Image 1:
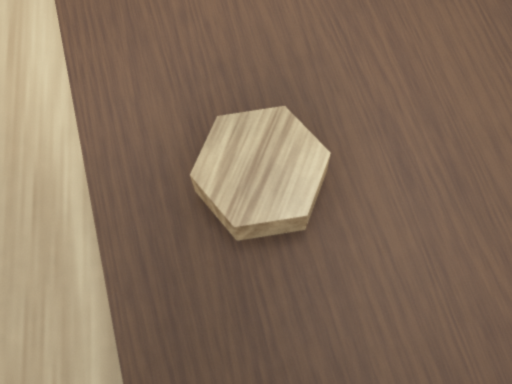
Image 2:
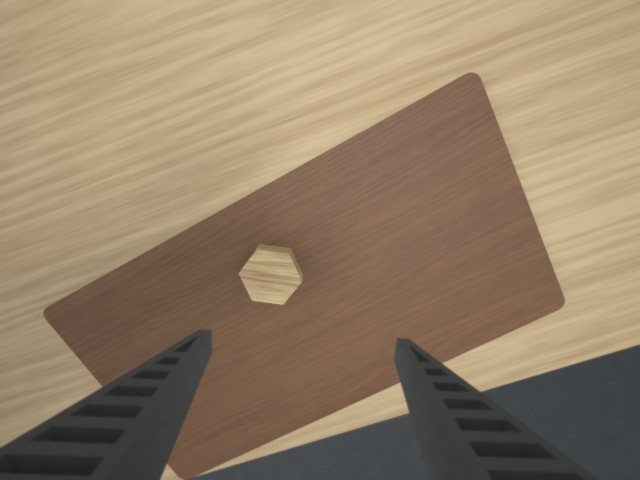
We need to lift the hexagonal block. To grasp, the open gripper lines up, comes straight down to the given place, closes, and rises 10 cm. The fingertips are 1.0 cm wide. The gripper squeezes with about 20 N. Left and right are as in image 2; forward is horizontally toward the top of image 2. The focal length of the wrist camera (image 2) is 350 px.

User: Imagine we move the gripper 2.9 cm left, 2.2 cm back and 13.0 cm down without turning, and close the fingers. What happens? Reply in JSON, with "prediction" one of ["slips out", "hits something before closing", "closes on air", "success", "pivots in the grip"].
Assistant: {"prediction": "closes on air"}

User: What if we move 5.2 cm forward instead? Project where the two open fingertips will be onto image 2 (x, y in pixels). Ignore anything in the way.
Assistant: [200, 217] and [403, 228]
